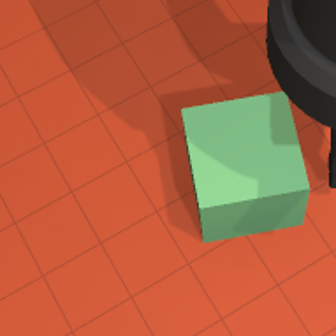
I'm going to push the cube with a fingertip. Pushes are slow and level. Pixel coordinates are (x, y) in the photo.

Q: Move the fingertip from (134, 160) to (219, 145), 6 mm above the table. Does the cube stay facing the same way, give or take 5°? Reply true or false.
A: false
